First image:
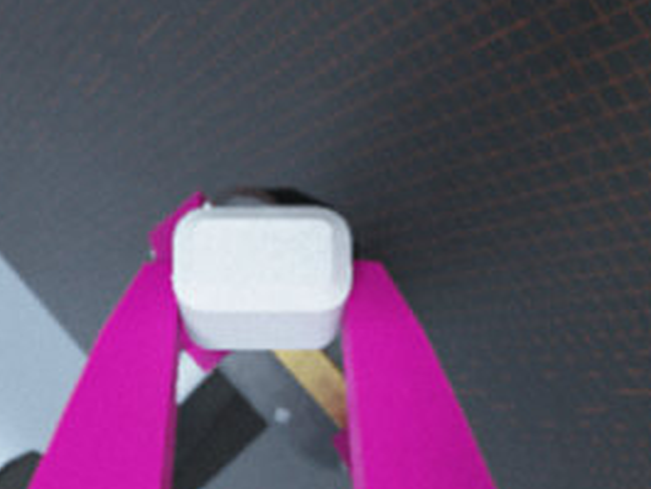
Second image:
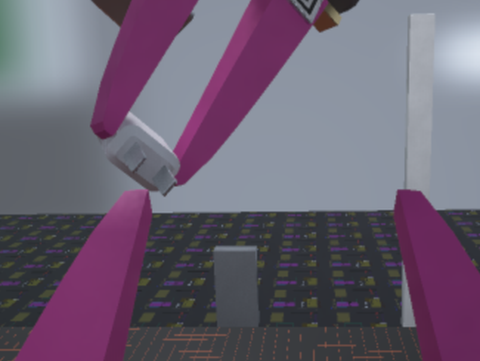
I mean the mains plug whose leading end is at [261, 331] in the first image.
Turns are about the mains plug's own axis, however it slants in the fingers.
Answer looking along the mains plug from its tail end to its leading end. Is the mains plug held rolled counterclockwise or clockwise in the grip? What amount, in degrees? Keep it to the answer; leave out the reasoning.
0.0°
